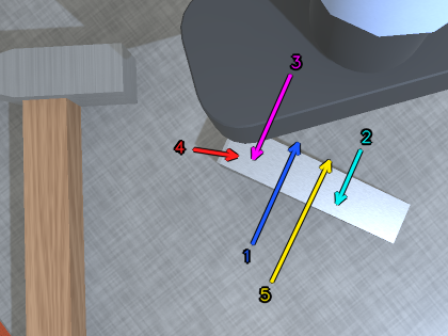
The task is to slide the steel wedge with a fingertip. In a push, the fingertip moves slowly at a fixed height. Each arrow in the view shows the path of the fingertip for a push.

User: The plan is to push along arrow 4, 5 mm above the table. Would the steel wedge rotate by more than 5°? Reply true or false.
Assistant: false
